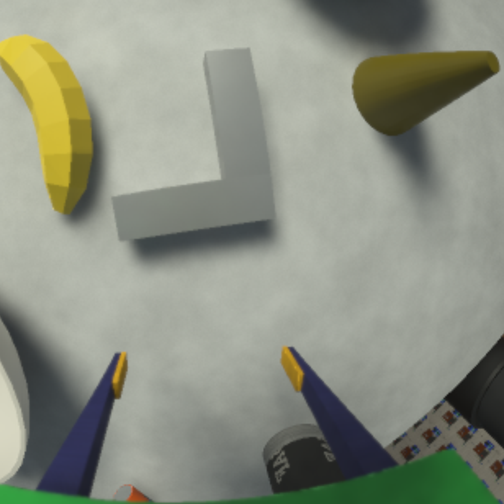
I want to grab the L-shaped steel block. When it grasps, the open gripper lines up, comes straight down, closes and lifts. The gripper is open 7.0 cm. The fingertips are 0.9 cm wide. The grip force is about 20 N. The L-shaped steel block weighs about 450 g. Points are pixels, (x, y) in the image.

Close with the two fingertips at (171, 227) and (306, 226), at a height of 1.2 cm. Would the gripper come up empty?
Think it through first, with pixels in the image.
Way in: a finger hits the L-shaped steel block at (170, 233).
Answer: Yes.
